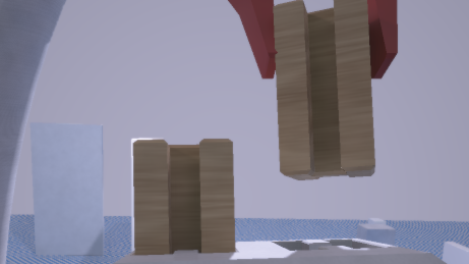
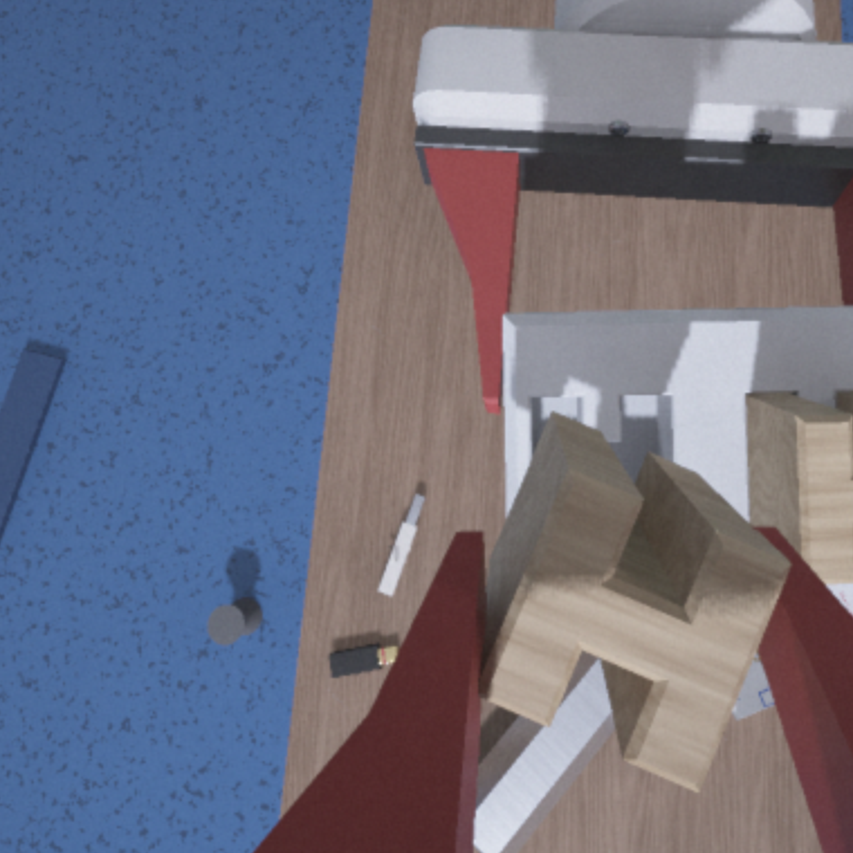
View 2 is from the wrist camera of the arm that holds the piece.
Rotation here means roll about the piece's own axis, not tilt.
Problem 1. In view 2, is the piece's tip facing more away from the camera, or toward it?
Away

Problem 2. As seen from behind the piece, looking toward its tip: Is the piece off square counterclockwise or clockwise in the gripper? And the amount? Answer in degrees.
24° clockwise

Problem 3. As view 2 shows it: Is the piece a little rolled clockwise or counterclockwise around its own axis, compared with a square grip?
Clockwise

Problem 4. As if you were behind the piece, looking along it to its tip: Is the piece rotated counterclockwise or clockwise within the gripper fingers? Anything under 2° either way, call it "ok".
Clockwise
